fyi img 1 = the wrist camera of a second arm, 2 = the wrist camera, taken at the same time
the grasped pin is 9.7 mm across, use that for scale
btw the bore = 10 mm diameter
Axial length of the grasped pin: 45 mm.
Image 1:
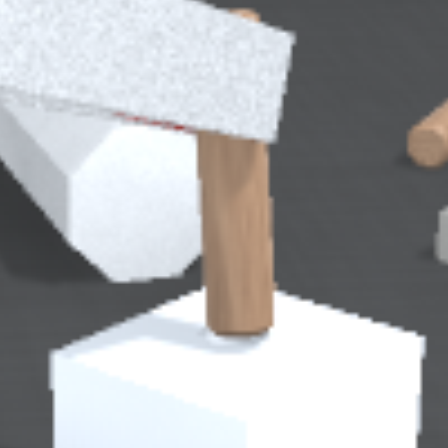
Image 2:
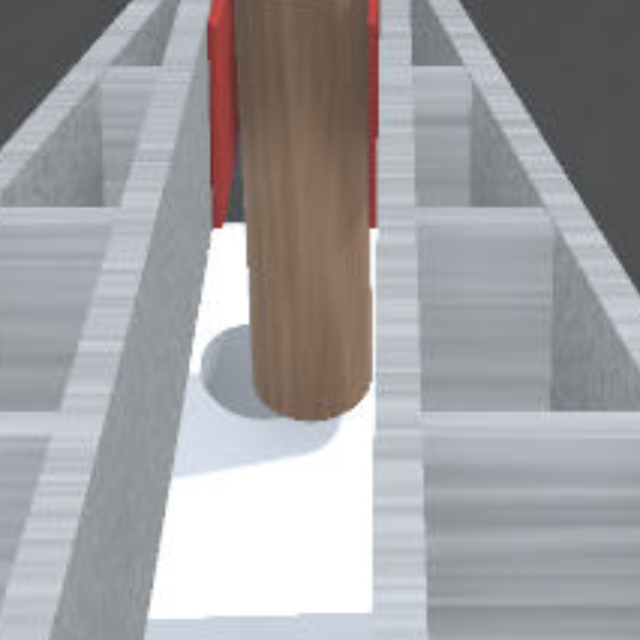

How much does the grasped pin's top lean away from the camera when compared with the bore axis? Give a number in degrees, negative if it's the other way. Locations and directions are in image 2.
2
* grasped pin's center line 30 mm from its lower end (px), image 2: (304, 101)
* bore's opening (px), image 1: (235, 332)
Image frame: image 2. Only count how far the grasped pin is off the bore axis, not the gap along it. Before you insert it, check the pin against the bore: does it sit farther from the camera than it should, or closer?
Closer
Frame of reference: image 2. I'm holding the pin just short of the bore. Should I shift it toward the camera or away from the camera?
I should shift it away from the camera.
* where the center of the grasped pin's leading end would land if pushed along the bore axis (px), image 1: (241, 345)
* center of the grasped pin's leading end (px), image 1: (242, 331)
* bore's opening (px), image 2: (259, 370)
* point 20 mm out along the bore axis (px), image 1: (238, 200)
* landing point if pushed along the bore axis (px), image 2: (308, 401)
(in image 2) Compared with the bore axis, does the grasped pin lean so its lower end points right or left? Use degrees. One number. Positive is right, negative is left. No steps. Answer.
10
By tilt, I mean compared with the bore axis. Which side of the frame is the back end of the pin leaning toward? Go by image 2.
Left
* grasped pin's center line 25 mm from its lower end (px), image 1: (232, 156)
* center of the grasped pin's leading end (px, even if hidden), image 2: (312, 384)
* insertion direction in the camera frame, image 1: [0.03, 0.91, 0.42]
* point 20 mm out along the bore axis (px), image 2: (294, 202)
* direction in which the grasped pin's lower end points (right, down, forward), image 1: [0.09, 0.96, 0.26]
